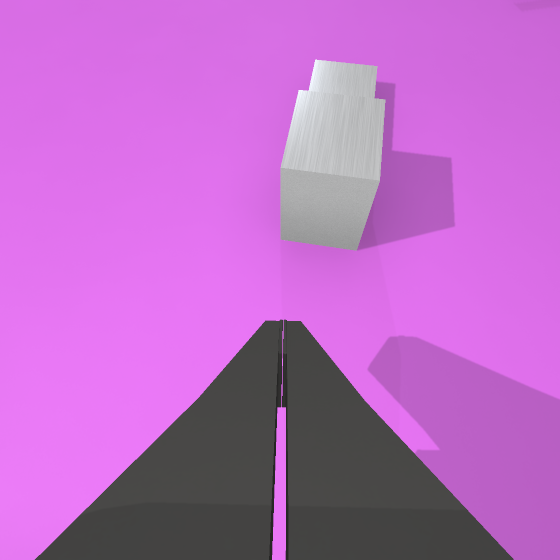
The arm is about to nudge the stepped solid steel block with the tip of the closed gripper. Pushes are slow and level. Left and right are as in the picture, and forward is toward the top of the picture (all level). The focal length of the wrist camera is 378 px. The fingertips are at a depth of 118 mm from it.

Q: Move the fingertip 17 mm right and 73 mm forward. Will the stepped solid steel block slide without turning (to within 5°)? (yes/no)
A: yes

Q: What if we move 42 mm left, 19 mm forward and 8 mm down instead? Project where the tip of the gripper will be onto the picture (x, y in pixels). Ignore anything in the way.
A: (163, 298)

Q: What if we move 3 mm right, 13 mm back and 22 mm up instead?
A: (294, 366)

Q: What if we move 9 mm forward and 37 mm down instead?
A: (282, 351)

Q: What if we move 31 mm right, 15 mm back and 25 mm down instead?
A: (371, 407)

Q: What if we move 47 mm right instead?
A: (434, 343)
